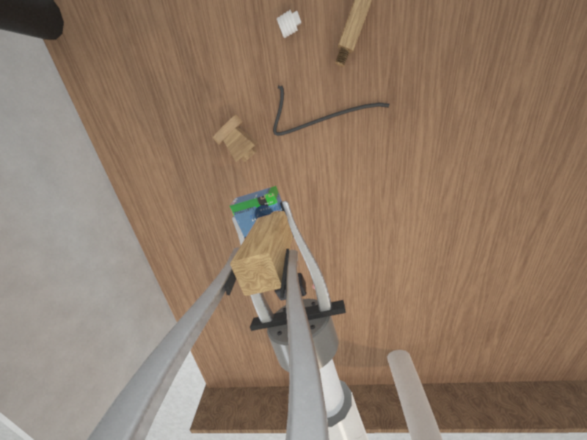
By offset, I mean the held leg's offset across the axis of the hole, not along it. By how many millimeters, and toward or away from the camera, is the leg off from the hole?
6 mm toward the camera.
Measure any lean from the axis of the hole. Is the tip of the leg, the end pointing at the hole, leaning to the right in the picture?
Yes
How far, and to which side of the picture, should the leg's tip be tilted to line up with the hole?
3.0° to the left
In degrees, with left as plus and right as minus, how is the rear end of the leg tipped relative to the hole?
+3.0°
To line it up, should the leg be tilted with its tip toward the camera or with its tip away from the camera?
Tilt it 5.2° with its tip toward the camera.
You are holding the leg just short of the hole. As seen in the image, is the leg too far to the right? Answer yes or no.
Yes
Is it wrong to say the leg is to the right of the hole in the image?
No
